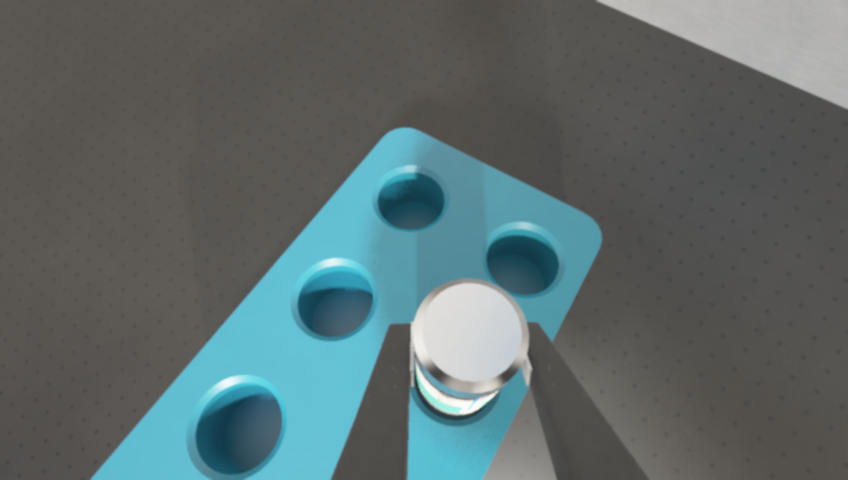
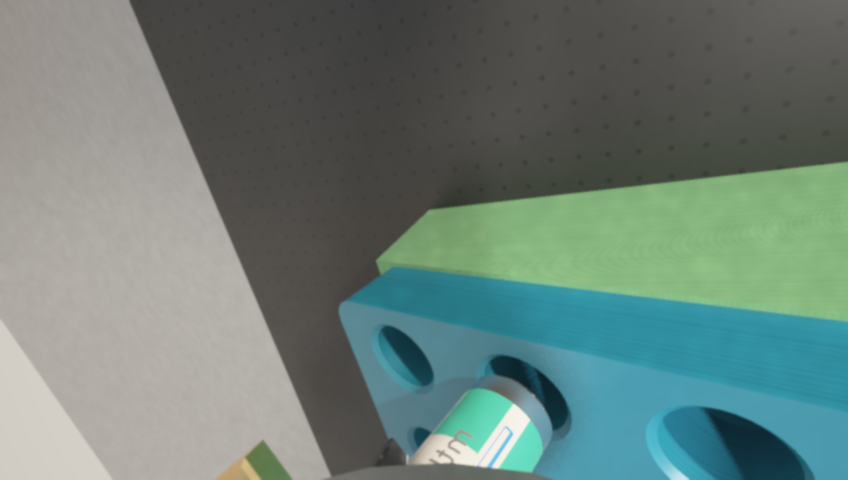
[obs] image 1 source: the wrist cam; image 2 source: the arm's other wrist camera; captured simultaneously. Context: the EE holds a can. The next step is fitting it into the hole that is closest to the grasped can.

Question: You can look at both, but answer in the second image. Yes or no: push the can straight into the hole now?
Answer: Yes. It's lined up and straight, so push it straight in.
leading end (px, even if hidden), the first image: [456, 373]
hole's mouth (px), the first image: [454, 375]
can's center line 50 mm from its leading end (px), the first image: [470, 334]
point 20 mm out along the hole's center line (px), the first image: [458, 363]
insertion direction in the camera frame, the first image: [0.00, 0.45, 0.89]
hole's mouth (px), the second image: [520, 398]
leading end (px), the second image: [513, 406]
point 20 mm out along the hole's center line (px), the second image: [484, 448]
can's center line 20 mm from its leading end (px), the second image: [476, 458]
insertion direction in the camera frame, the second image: [0.62, -0.44, 0.65]
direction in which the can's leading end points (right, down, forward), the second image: [0.62, -0.44, 0.65]
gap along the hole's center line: 4 mm
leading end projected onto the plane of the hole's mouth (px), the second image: [520, 397]
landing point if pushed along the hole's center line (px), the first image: [455, 375]
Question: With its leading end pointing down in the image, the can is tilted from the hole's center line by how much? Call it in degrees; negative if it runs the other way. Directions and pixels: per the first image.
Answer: 0
